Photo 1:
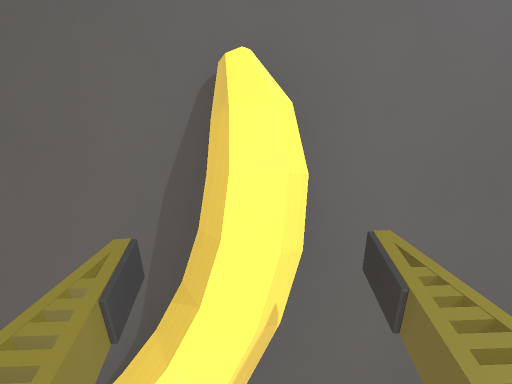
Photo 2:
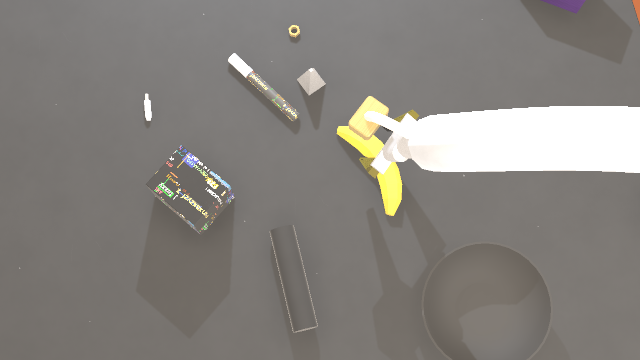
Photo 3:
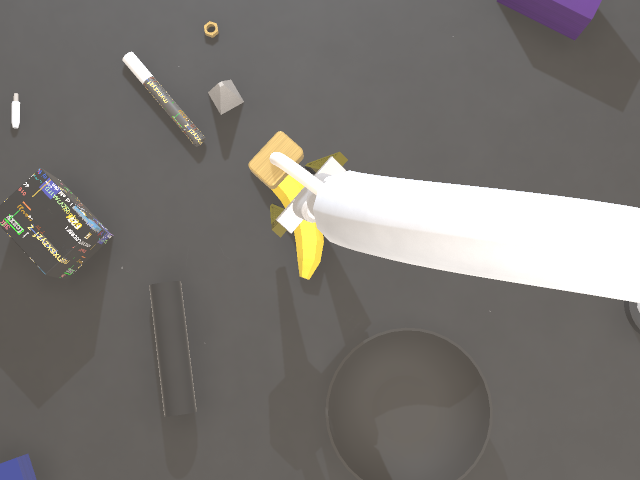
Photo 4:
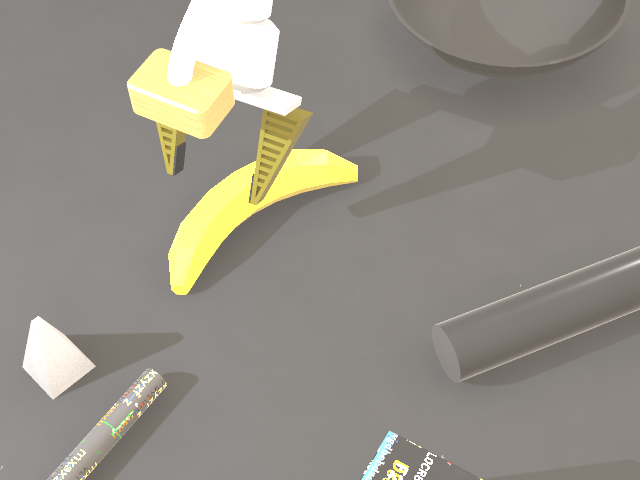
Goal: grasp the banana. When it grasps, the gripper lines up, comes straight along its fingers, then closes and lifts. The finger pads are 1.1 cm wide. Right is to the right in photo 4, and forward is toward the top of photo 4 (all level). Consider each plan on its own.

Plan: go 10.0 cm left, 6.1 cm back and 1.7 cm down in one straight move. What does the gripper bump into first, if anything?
Nothing

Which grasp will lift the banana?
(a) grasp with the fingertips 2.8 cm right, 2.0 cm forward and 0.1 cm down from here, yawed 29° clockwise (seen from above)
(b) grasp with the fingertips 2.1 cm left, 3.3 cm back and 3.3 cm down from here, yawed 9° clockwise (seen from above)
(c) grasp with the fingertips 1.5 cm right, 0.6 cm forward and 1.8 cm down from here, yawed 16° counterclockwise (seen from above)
(b)

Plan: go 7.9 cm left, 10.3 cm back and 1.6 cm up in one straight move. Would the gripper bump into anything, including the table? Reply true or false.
false

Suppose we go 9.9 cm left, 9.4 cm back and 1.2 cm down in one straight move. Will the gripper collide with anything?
No.

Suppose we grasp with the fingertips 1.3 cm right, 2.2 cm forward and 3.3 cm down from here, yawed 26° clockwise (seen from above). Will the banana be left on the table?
No.
